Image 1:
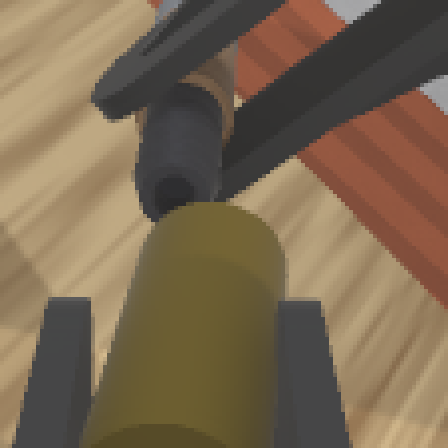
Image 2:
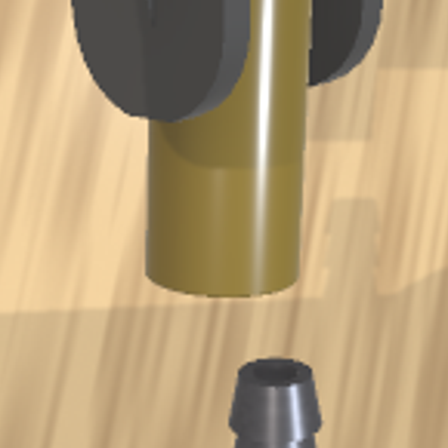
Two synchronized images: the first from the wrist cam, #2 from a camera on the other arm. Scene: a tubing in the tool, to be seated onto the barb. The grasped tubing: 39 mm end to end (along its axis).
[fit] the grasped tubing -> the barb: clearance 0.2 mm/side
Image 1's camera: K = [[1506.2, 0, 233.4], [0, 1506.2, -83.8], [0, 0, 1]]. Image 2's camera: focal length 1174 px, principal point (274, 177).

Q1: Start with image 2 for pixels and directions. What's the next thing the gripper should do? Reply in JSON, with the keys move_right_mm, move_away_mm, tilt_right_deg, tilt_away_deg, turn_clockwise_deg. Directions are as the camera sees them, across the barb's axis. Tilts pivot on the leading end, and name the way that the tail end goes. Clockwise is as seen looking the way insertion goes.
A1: {"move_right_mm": 5.1, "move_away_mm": 1.2, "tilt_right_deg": -2, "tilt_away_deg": -3, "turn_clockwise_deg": 0}
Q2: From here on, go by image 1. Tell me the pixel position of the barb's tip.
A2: (174, 197)
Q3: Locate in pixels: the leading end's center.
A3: (213, 270)
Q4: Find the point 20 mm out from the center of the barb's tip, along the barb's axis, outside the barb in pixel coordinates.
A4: (163, 287)
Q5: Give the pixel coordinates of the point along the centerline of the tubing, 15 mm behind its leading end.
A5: (197, 348)
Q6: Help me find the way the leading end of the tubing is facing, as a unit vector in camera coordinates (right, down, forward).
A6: [0.08, -0.22, 0.97]
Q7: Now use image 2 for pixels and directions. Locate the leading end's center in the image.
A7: (222, 276)
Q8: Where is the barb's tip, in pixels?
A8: (275, 372)
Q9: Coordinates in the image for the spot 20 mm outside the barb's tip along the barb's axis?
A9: (275, 174)
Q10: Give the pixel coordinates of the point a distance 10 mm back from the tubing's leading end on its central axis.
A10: (225, 172)
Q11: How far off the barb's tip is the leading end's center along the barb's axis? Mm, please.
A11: 10 mm
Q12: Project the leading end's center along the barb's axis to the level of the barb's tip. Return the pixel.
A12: (223, 377)
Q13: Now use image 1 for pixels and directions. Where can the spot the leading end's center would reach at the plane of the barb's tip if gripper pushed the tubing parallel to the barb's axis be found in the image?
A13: (215, 225)
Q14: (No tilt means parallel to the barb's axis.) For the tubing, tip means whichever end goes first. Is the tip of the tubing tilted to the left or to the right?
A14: The tip is tilted to the right.
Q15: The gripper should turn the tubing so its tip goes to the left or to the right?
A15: So the tip goes to the left.
